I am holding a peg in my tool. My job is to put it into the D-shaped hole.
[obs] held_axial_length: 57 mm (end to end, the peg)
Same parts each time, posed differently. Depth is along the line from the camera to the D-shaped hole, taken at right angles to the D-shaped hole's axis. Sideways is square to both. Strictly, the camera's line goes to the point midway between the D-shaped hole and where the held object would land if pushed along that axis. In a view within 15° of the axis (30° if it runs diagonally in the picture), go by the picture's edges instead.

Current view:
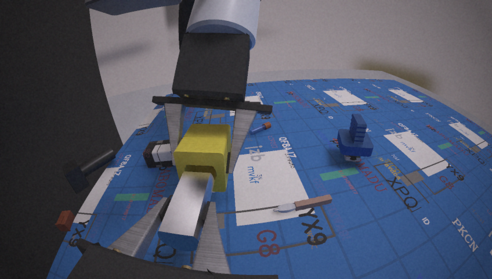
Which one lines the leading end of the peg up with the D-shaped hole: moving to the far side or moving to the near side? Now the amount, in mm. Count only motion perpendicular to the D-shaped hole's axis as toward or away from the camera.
0.0 mm
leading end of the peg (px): [198, 179]
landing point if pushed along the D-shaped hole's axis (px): [200, 173]

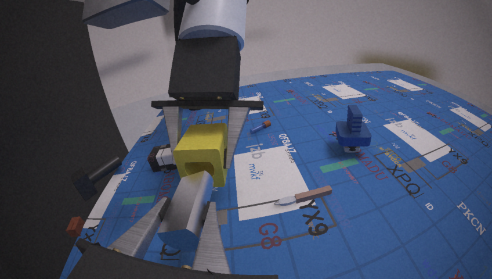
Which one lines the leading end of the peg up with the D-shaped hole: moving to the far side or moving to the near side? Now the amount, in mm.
far side, 2.0 mm
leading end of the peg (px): [197, 181]
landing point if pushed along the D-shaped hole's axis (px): [201, 168]

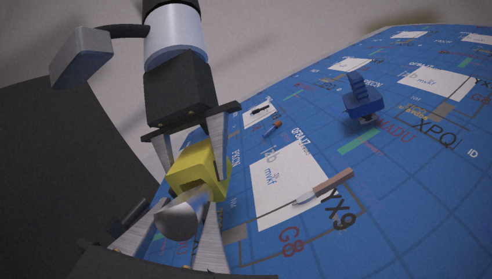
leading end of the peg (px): [197, 196]
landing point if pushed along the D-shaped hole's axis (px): [199, 190]

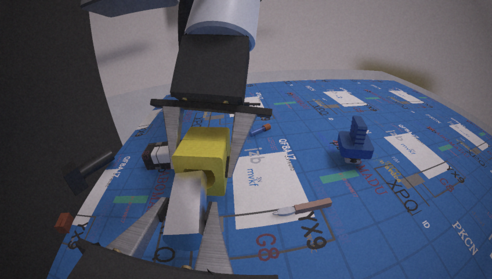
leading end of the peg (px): [190, 179]
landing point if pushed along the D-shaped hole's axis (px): [192, 175]

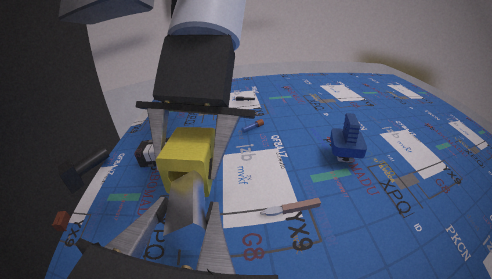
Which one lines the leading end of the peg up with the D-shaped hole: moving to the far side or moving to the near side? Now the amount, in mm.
far side, 2.4 mm
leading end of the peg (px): [187, 182]
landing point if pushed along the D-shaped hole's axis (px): [188, 179]

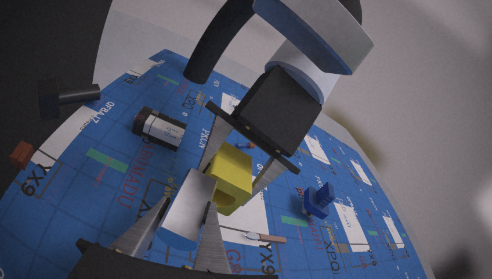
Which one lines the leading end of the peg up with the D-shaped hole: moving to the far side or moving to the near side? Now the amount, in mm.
far side, 18.0 mm
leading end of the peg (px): [201, 180]
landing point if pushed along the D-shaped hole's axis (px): [201, 177]

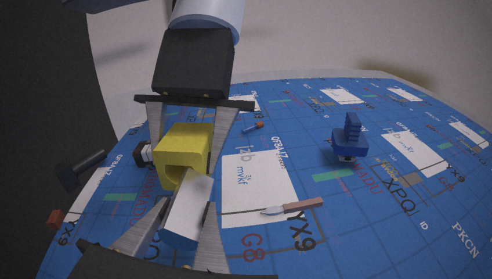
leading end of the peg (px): [198, 179]
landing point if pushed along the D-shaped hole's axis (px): [198, 179]
